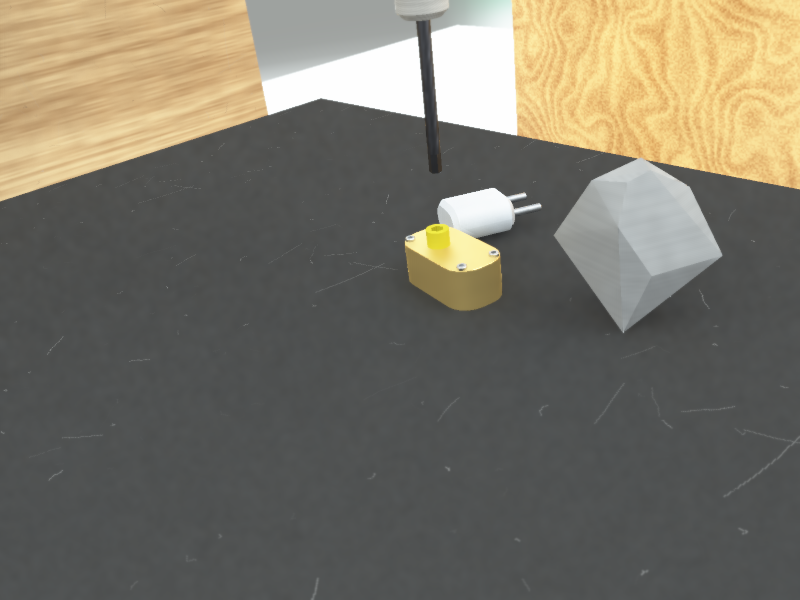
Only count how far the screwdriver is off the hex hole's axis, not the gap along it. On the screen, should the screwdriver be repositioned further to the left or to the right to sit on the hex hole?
It should be repositioned further to the left.
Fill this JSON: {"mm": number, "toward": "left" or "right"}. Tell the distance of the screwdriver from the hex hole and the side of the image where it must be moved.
{"mm": 2.1, "toward": "left"}
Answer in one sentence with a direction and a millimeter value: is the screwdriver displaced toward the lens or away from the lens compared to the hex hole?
It is displaced 15.4 mm away from the lens.
